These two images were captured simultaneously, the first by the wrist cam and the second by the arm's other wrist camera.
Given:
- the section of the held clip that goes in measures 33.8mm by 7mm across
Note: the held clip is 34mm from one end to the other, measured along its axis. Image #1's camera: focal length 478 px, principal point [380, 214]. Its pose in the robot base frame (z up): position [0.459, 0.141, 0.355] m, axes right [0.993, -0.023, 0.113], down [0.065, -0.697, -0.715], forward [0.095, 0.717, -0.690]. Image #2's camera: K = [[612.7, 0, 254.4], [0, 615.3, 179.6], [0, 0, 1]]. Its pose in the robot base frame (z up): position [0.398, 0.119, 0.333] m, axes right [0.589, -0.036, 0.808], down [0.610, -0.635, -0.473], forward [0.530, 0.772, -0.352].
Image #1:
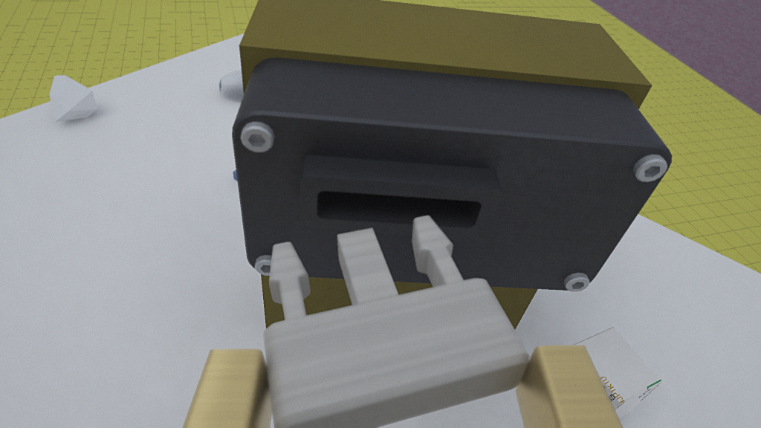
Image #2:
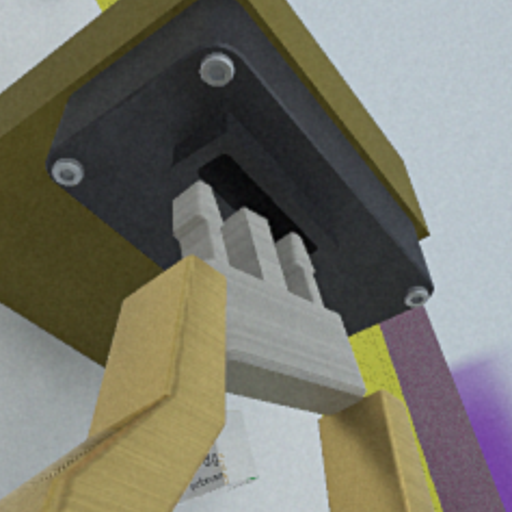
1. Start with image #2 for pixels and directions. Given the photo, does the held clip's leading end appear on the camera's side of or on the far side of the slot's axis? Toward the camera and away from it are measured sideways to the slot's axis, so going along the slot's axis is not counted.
Camera's side
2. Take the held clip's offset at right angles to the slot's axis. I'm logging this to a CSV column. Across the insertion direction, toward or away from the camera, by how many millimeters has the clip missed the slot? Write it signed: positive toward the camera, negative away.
9
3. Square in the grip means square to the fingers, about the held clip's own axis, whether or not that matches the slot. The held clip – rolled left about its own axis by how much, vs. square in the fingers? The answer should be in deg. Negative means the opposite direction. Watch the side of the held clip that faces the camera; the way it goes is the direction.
0
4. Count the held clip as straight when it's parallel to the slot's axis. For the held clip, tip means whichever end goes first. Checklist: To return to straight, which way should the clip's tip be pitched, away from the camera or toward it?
The tip should be pitched 10° away from the camera.
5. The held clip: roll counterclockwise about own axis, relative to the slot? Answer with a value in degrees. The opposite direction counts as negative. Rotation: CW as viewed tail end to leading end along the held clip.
6
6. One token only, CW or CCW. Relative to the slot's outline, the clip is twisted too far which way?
CCW
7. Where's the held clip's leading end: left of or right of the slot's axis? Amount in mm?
Left, 4 mm
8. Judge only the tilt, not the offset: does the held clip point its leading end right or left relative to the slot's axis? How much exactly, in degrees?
Left, 11°
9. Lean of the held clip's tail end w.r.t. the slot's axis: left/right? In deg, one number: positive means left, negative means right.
-11
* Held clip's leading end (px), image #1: [354, 242]
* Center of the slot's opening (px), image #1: [399, 210]
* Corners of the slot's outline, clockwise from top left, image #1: [317, 190], [483, 201], [473, 228], [316, 218]
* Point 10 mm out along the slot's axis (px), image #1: [401, 244]
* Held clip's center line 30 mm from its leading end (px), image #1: [402, 382]
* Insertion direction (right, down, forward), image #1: [-0.02, -0.70, 0.72]
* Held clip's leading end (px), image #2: [241, 221]
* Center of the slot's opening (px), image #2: [260, 212]
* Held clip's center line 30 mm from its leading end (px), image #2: [280, 369]
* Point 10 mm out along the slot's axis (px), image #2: [263, 246]
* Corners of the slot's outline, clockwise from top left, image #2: [193, 171], [225, 151], [320, 249], [290, 264]
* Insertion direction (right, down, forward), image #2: [-0.04, -0.64, 0.77]
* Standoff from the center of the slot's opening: 12 mm
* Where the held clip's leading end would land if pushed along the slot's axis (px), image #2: [240, 182]
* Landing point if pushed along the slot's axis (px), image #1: [355, 201]
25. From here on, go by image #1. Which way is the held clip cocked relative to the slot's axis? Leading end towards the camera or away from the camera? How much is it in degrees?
Away, 1°
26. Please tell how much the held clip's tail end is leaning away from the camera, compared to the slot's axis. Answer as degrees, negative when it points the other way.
-1
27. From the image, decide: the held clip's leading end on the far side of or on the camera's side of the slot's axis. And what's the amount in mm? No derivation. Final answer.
Camera's side, 3 mm
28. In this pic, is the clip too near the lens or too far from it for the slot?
Too near
